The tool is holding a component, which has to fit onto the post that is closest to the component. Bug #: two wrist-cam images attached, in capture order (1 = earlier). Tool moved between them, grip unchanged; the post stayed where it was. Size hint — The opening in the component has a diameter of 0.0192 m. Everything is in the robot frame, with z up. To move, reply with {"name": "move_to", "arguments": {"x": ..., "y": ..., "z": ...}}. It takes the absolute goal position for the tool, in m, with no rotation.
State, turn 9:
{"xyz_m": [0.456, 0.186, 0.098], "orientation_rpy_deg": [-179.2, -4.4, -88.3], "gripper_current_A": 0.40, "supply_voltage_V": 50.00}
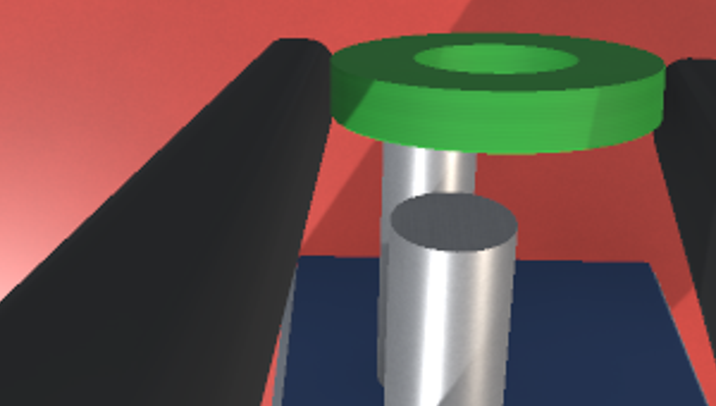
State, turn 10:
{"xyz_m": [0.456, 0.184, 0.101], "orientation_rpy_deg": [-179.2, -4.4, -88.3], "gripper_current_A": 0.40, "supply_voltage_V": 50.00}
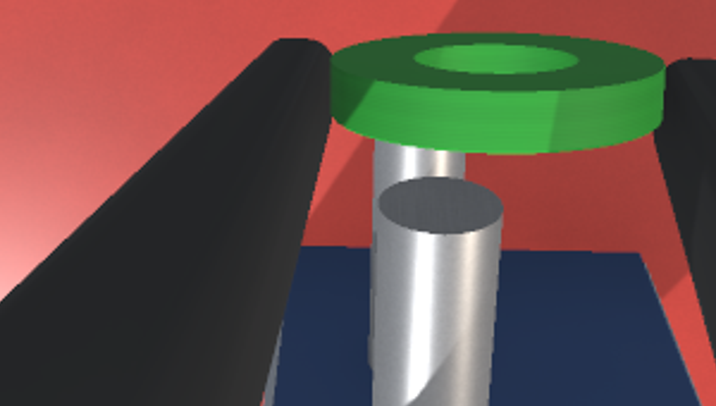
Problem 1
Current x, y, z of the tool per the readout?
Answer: [0.456, 0.184, 0.101]
